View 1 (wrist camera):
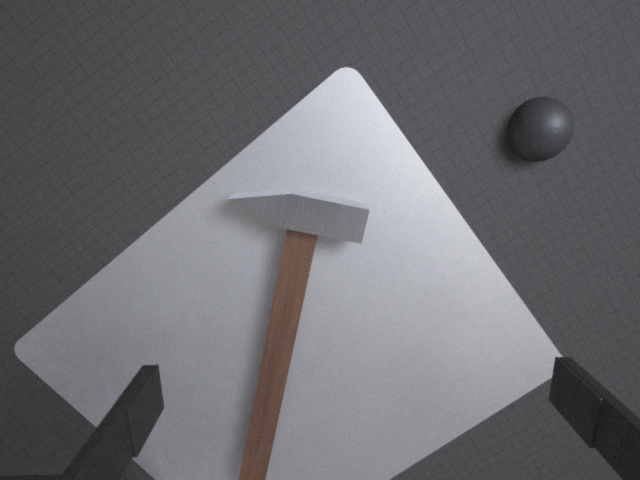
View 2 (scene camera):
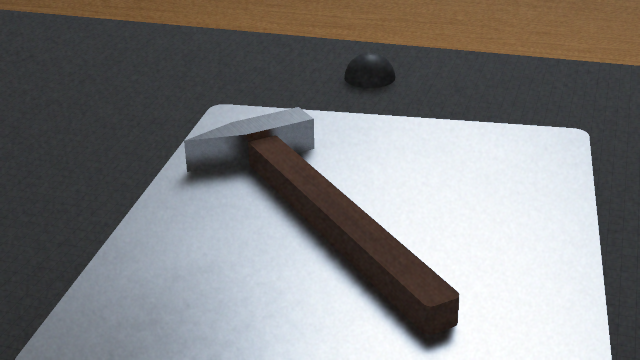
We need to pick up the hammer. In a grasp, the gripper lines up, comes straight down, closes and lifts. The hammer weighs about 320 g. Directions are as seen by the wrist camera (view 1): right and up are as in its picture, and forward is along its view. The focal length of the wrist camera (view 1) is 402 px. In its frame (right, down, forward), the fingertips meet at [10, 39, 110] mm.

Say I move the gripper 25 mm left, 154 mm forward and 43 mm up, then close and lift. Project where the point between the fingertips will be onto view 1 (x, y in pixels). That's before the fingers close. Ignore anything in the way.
[297, 233]

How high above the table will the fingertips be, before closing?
13 mm

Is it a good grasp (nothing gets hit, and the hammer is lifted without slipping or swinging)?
Yes.
